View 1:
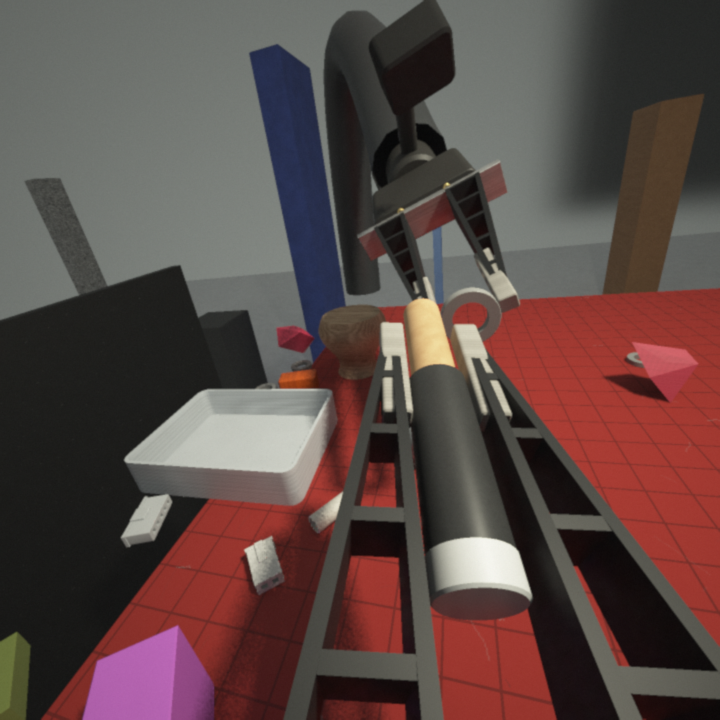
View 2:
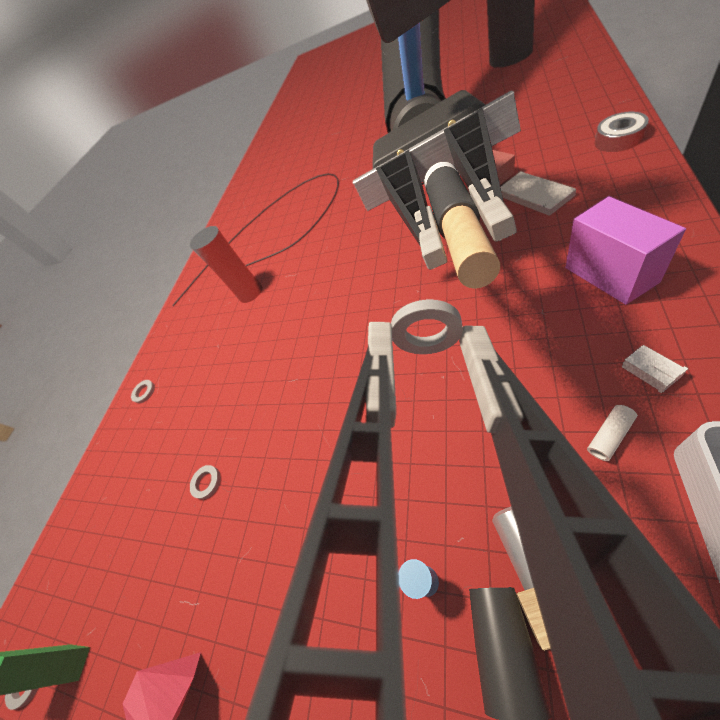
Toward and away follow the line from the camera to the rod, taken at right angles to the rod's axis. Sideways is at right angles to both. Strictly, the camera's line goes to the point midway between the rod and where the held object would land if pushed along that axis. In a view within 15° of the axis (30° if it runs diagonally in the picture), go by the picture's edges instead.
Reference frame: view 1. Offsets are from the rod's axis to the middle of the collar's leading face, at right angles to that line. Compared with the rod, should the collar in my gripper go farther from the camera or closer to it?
It should go closer to the camera.
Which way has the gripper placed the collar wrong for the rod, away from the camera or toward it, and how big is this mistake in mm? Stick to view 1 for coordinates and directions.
Away from the camera, 15.9 mm.
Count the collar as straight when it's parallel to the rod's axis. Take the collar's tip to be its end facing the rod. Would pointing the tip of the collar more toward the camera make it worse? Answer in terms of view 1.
Yes
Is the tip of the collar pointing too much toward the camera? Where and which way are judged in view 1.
Yes
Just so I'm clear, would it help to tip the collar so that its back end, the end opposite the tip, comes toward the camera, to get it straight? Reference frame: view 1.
Yes
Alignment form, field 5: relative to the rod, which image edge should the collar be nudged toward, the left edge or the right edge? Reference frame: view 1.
Left edge
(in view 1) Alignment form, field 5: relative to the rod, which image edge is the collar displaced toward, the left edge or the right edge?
Right edge
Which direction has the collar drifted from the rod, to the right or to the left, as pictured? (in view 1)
It has drifted to the right.
